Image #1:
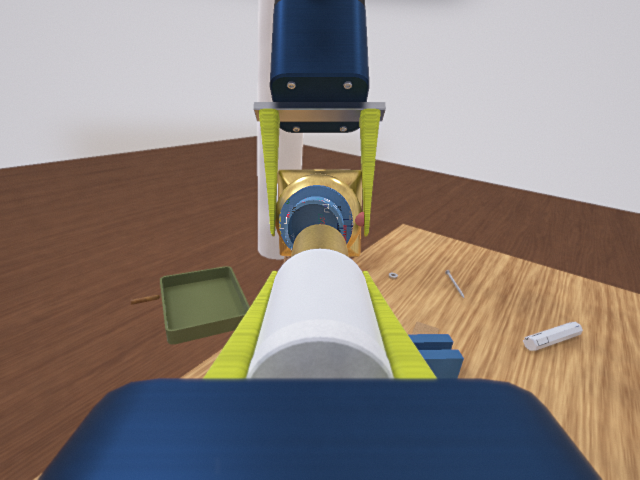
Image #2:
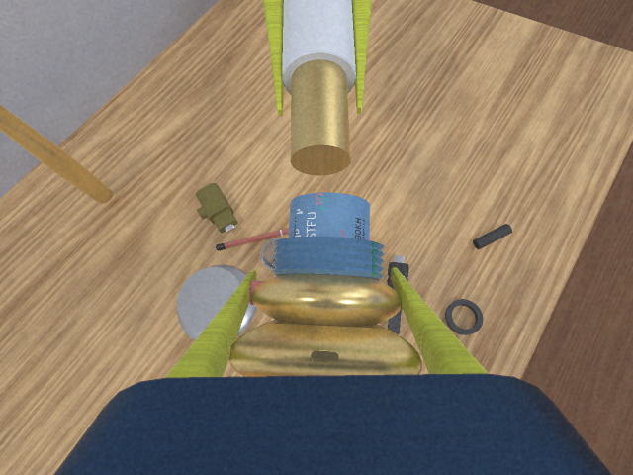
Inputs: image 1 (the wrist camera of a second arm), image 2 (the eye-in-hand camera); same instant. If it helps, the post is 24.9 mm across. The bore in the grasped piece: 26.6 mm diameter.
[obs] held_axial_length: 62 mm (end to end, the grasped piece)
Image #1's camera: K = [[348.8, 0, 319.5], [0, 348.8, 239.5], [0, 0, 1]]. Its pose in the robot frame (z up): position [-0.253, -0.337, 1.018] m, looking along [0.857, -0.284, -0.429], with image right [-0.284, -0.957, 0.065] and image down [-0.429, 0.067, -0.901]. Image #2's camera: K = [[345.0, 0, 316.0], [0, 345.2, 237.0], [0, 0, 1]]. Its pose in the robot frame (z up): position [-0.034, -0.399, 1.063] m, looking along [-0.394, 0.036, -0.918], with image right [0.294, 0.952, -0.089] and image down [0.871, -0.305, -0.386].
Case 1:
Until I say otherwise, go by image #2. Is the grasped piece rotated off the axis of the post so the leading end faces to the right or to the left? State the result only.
right
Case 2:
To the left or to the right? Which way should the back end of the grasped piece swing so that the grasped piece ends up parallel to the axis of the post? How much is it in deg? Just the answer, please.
3 degrees right
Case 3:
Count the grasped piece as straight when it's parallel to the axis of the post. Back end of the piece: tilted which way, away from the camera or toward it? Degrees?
Away from the camera, 7°
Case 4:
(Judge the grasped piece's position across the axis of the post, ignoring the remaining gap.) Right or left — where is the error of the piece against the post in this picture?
Right
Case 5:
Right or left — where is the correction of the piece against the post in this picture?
Left
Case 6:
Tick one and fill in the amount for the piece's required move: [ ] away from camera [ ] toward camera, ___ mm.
Away from camera, 3 mm
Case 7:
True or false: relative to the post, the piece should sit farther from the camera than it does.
True
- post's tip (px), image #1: (319, 250)
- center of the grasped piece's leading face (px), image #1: (313, 229)
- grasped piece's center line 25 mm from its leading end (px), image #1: (316, 221)
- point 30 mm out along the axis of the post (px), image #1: (319, 229)
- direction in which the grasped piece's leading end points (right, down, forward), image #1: [-0.06, 0.22, -0.97]
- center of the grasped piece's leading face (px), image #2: (330, 204)
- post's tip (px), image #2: (320, 161)
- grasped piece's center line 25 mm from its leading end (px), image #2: (327, 269)
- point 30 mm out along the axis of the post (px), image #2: (321, 230)
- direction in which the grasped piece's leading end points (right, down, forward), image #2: [0.04, -0.98, 0.18]
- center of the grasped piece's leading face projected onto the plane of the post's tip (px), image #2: (328, 157)
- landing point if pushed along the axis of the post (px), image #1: (312, 243)
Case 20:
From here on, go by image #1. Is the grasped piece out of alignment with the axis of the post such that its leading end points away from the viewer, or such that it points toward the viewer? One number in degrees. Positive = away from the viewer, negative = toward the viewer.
-7
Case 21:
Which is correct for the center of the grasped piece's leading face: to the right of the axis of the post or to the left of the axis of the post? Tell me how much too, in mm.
3 mm left
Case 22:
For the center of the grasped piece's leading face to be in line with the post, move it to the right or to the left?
right
